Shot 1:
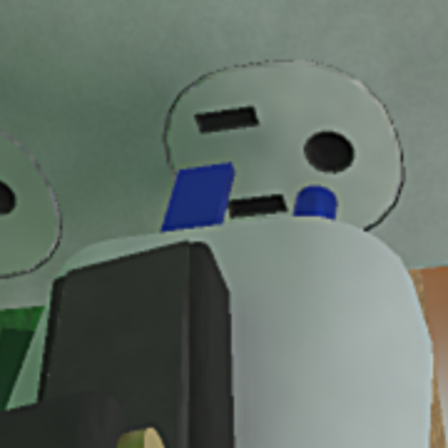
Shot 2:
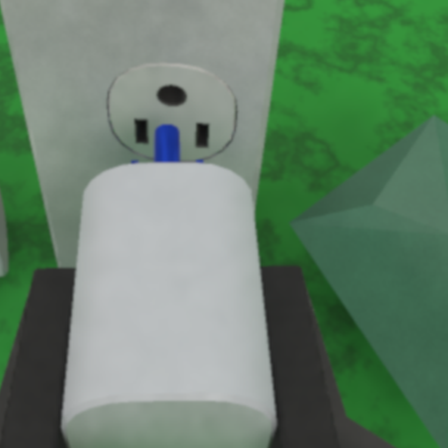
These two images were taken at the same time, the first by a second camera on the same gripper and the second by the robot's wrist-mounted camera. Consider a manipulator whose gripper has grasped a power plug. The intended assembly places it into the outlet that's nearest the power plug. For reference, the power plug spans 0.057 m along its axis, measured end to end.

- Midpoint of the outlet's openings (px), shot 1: (282, 158)
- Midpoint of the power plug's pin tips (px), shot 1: (267, 205)
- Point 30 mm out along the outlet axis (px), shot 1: (228, 323)
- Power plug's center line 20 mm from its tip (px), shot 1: (240, 335)
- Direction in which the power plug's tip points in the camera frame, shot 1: [0.16, -0.62, 0.76]
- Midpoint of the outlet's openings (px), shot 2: (171, 116)
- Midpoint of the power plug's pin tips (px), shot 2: (167, 151)
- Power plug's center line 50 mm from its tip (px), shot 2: (169, 405)
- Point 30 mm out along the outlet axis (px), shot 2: (156, 240)
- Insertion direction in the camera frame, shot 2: [0.09, -0.74, 0.67]
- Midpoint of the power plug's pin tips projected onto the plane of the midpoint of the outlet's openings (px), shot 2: (171, 116)
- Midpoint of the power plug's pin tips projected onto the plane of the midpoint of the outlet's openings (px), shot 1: (282, 158)
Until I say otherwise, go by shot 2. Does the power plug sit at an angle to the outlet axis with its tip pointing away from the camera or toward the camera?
Away
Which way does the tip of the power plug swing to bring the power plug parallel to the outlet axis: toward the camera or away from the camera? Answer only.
Toward
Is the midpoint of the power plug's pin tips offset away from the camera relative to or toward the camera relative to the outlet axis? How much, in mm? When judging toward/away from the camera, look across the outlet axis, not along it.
0.0 mm
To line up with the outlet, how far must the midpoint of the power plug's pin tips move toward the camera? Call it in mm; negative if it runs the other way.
0.0
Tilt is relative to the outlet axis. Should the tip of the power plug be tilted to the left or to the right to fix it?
The tip should be tilted to the right.
